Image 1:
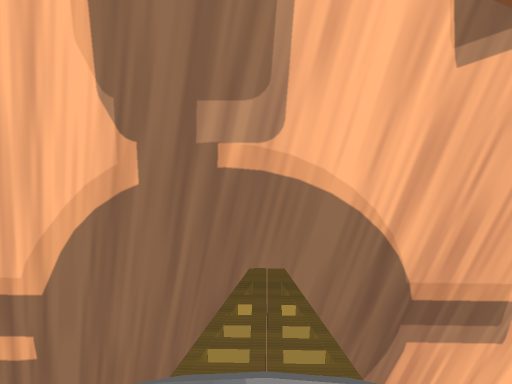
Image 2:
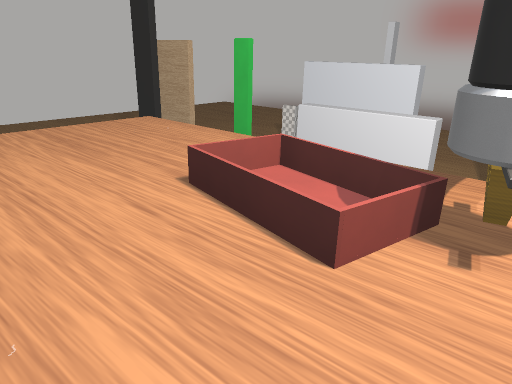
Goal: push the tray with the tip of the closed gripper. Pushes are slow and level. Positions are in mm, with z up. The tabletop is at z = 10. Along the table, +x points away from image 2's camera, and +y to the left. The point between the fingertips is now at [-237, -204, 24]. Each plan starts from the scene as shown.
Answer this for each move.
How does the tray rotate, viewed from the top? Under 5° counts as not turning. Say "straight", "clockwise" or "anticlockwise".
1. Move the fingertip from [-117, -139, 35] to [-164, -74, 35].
straight
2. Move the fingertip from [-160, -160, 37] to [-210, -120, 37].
clockwise
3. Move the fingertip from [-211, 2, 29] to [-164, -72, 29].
straight
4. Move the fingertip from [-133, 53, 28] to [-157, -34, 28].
clockwise
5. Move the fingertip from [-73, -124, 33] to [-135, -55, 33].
anticlockwise
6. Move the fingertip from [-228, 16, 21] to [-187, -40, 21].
straight
